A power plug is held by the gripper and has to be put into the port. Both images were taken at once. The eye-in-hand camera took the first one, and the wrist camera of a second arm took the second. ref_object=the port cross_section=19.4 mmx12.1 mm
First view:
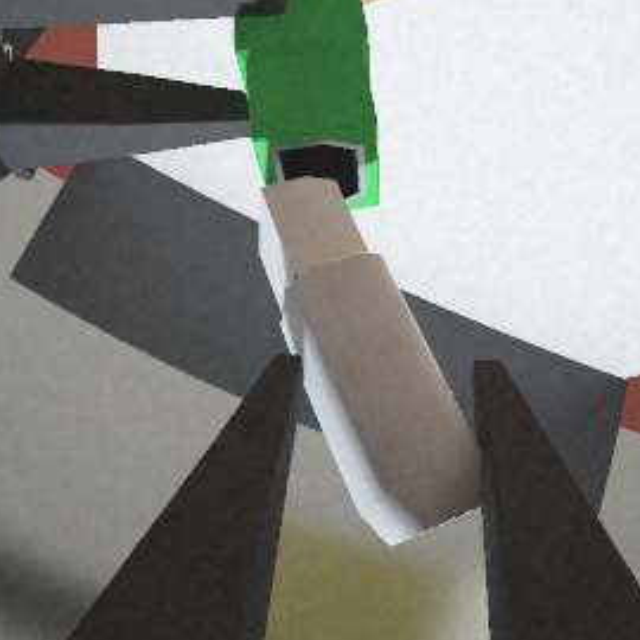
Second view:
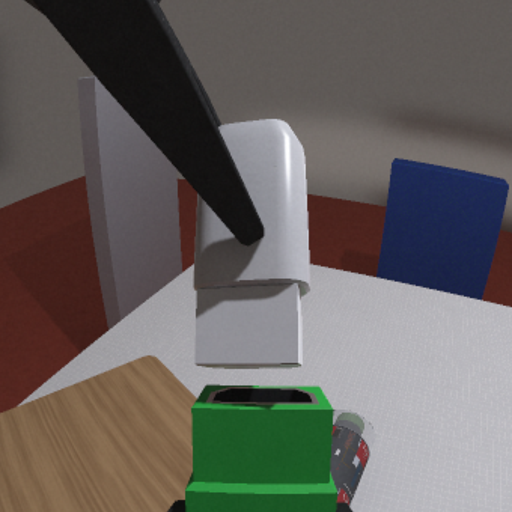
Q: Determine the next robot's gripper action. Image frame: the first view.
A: Tilt the power plug's tail end 13° left, pivoting on its tip. Turn it 11° counterclockwise, as seen from its tail end. Shift the power plug 5.0 mm right and 2.0 mm away from the camera. Then slide it straight in.
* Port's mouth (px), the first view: (321, 177)
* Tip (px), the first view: (295, 212)
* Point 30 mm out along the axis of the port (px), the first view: (350, 352)
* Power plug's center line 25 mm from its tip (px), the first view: (356, 354)
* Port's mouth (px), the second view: (262, 395)
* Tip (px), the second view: (252, 367)
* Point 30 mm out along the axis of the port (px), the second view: (264, 248)
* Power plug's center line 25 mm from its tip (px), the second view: (252, 243)
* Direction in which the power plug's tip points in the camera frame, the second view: [0.00, 0.98, -0.21]
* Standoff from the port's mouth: 6.8 mm
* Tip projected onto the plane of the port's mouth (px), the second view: (251, 401)
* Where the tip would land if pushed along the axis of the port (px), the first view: (290, 175)
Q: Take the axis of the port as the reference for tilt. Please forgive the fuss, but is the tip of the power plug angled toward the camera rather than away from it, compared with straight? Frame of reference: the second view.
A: Yes
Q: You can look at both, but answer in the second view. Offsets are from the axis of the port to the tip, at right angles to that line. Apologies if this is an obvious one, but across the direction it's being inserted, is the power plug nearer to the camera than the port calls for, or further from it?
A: nearer
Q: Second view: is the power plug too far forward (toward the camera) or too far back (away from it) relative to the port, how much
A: too far forward, 4.9 mm
